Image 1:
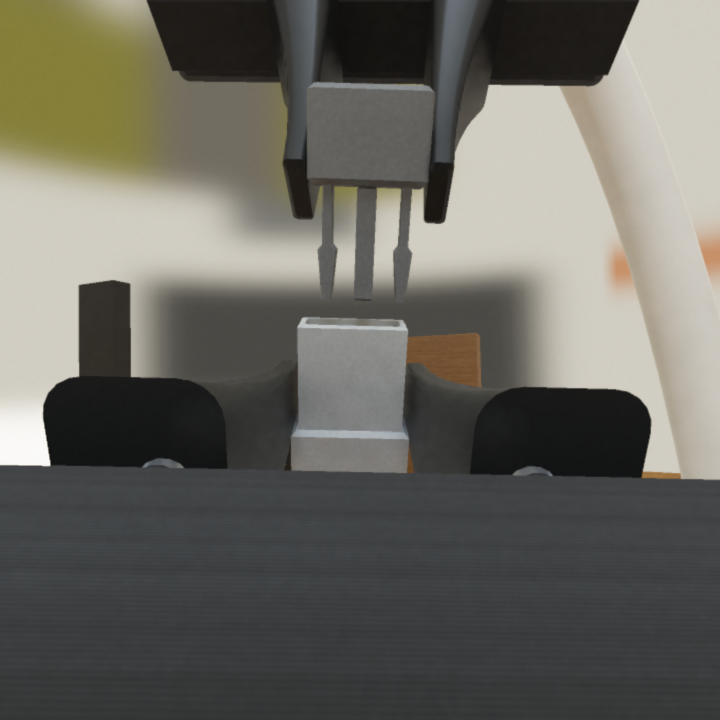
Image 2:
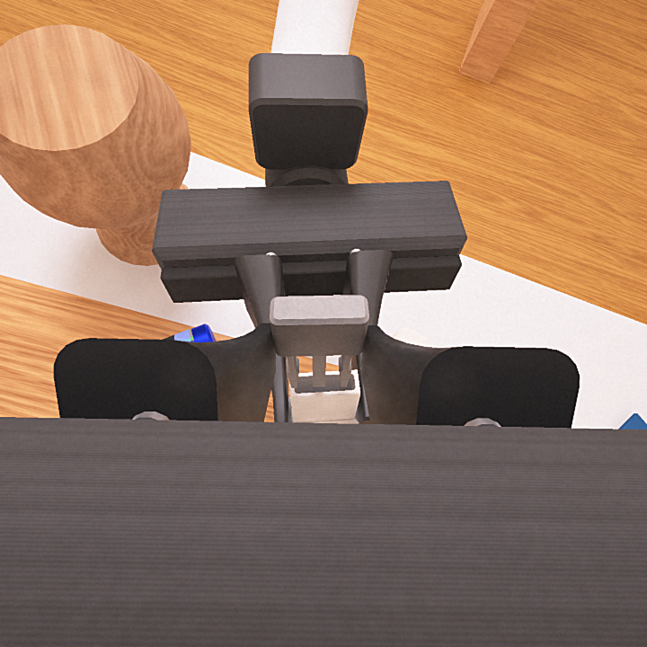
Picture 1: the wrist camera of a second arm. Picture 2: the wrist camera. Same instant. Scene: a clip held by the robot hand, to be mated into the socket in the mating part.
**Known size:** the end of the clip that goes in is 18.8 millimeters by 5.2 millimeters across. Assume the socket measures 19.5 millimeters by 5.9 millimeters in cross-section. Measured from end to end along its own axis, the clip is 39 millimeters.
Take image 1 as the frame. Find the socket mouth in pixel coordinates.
(353, 322)
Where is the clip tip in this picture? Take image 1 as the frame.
(363, 298)
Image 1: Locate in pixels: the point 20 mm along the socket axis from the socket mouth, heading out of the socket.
(355, 222)
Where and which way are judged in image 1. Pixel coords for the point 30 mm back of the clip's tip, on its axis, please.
(369, 140)
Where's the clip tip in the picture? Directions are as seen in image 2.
(318, 379)
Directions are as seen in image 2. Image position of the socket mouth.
(324, 383)
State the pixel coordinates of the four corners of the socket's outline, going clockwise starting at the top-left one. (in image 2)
(293, 376), (353, 373), (356, 389), (294, 393)
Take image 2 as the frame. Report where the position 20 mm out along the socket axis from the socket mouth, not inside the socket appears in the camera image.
(326, 353)
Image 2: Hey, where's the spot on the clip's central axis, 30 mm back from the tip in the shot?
(319, 327)
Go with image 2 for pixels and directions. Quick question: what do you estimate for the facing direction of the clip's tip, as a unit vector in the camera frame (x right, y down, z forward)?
[-0.01, 0.55, 0.84]
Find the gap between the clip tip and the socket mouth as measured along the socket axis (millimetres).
5 mm
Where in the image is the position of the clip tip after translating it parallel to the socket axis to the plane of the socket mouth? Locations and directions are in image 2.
(318, 386)
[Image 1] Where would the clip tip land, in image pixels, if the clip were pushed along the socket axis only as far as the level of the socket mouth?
(362, 321)
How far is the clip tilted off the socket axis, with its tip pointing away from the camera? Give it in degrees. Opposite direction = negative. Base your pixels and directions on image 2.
-1
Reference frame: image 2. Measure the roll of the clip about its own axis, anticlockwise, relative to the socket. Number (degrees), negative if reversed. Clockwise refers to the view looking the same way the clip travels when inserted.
-2
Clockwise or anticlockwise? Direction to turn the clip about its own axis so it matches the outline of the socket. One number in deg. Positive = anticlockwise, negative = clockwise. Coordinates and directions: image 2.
2
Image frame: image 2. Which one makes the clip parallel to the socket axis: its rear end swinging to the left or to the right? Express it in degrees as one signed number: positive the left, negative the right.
0
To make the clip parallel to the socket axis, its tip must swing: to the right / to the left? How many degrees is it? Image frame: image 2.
0°
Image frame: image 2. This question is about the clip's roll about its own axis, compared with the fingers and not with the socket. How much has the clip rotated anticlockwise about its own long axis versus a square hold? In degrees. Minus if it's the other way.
3
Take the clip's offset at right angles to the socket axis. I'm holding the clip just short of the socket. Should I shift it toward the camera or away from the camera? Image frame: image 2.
I should shift it away from the camera.
